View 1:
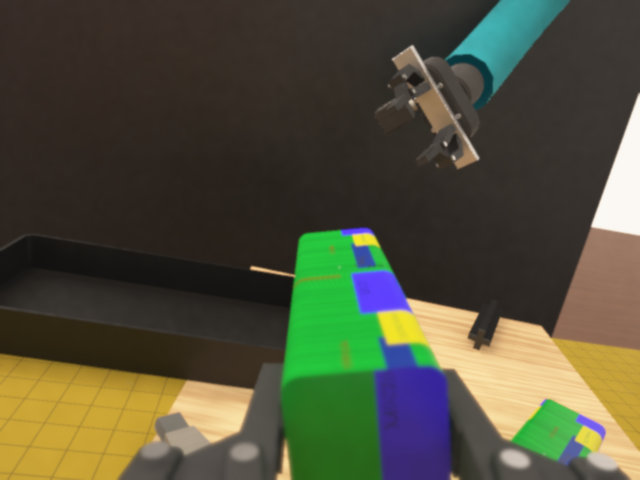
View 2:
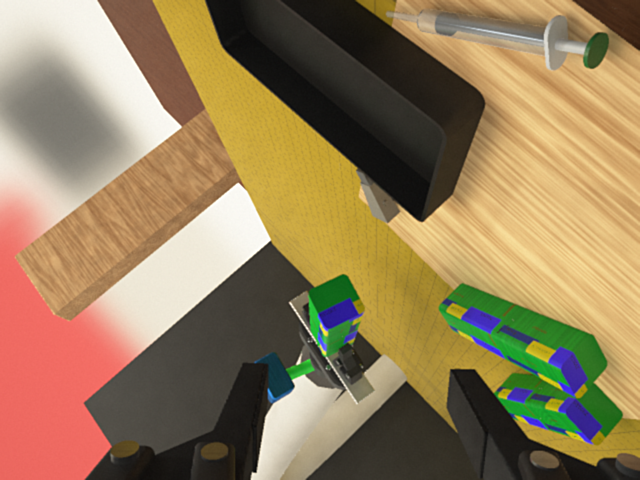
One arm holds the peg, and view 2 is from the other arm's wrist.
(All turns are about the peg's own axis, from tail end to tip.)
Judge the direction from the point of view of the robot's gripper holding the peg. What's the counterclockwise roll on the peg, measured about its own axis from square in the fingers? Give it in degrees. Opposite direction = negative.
+7
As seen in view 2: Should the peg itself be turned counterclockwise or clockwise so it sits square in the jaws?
counterclockwise
